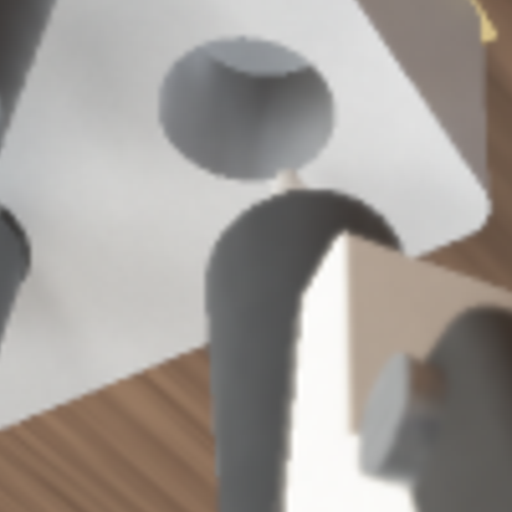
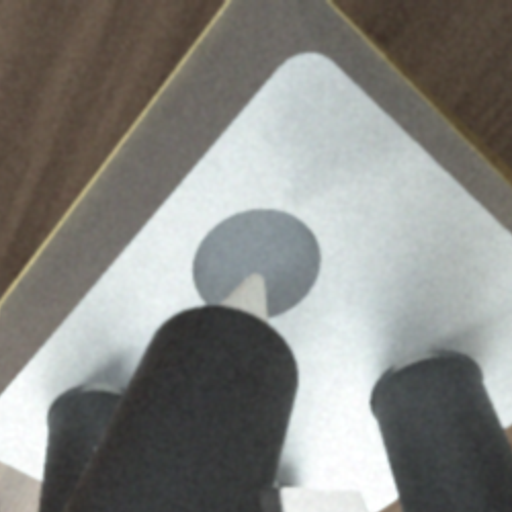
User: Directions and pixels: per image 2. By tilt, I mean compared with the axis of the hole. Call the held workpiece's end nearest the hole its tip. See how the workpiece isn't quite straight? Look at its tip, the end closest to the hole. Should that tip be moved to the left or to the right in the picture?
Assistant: Left
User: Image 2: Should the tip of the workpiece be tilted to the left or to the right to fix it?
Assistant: The tip should be tilted to the left.
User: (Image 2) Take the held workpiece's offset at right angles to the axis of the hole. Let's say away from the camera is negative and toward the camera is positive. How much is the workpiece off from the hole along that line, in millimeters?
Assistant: +4.5 mm
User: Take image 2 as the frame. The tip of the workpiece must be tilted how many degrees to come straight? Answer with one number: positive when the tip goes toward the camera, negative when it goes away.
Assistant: +7°
